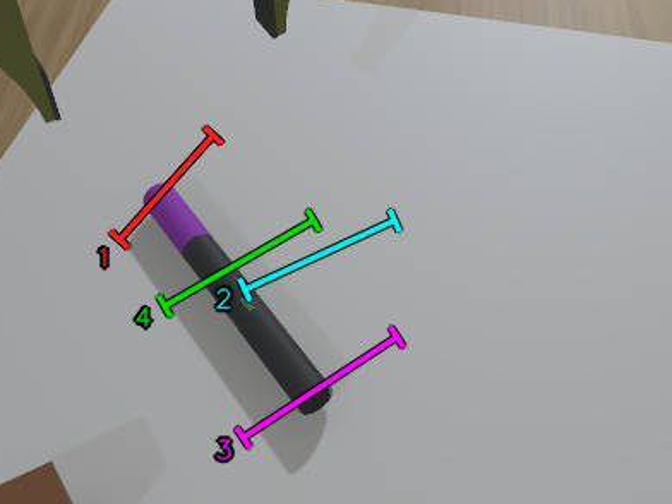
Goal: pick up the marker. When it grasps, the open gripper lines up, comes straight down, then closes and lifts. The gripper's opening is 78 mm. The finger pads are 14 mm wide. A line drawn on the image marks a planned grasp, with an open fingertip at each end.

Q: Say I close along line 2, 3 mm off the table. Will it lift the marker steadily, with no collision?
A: No.
